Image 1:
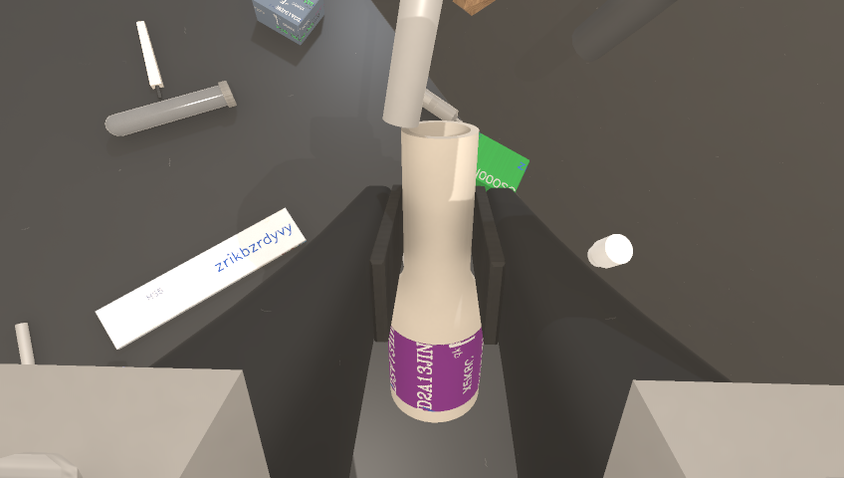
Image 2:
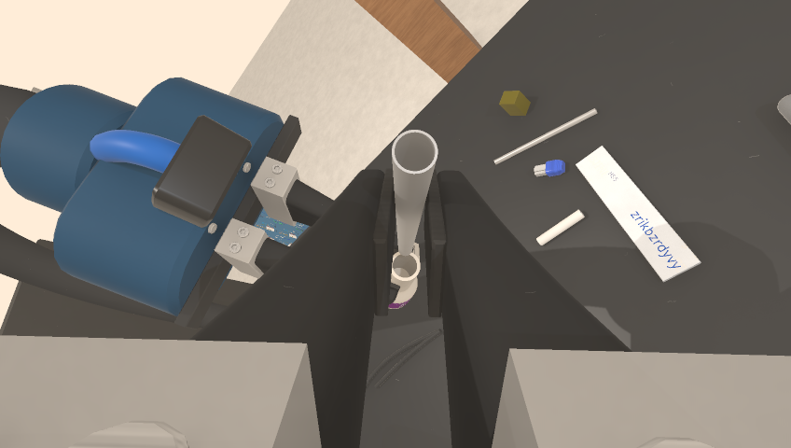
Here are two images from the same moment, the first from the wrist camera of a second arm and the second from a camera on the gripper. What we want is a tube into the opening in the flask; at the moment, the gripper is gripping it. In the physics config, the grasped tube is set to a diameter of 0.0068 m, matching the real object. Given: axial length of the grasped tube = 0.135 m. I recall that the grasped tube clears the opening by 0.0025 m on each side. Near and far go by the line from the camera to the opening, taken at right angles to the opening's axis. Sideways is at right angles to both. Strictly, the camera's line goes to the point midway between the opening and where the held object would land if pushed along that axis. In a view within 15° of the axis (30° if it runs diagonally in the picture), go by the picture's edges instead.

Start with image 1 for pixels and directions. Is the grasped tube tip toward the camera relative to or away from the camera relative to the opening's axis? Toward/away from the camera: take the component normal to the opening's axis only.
Toward

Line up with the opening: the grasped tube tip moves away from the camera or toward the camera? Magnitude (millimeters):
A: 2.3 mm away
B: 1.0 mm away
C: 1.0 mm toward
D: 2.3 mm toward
A

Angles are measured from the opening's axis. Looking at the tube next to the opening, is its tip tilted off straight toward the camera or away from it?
Its tip is tilted off away from the camera.

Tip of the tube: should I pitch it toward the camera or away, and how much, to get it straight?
Toward, 2°

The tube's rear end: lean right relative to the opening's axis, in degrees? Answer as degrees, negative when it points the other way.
11

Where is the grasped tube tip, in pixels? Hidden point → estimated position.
(400, 121)

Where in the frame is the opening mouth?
(439, 128)

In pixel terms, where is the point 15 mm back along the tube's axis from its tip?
(415, 33)

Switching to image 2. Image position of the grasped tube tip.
(405, 249)

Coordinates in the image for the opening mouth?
(404, 265)

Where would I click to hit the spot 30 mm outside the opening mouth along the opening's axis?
(412, 248)

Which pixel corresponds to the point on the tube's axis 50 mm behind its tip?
(406, 234)

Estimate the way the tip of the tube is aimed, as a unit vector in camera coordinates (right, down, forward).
[0.00, 0.16, 0.99]

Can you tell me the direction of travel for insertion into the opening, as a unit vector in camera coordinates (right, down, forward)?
[-0.10, 0.33, 0.94]

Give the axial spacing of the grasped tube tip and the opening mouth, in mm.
1.8 mm

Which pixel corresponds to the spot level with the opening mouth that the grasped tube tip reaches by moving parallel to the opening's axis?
(404, 250)

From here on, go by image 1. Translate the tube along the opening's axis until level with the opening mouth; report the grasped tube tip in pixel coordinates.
(400, 131)
